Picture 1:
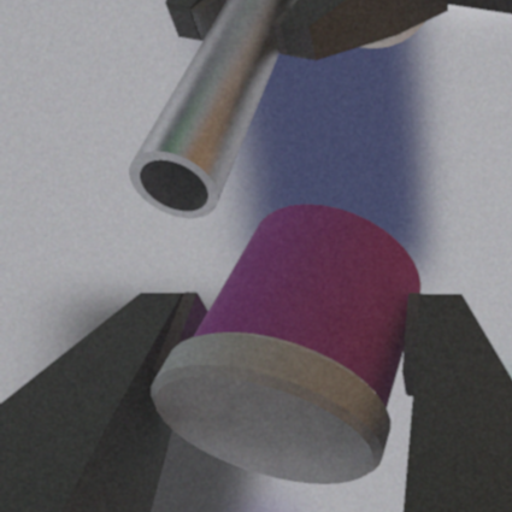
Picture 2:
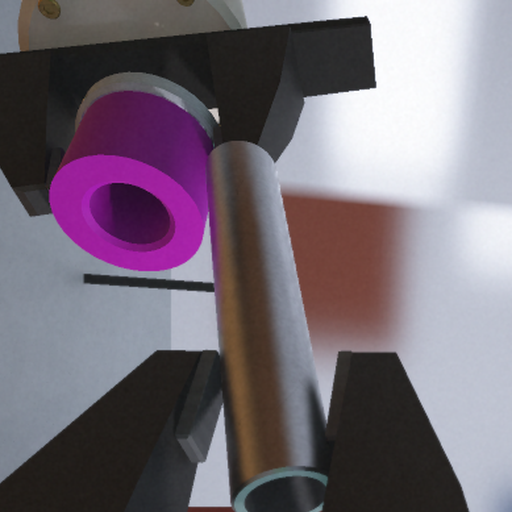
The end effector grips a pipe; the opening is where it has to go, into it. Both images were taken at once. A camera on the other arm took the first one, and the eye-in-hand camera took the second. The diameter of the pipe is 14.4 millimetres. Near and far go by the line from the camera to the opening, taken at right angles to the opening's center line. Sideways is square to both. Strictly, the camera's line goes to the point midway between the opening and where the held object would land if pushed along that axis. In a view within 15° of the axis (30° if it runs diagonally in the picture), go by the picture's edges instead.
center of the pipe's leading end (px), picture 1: (174, 186)
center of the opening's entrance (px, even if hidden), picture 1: (338, 272)
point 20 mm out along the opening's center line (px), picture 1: (367, 203)
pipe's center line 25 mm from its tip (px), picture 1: (213, 108)
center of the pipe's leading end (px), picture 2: (241, 172)
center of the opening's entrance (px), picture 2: (129, 218)
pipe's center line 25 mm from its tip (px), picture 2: (251, 245)
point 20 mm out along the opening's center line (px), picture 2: (110, 276)
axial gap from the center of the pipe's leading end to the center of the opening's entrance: 3.9 mm
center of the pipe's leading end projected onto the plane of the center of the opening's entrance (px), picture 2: (243, 162)
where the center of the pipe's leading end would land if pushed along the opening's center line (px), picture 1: (163, 200)

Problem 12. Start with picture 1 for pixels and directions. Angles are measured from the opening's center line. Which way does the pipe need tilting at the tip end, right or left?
Left

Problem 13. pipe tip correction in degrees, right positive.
-8
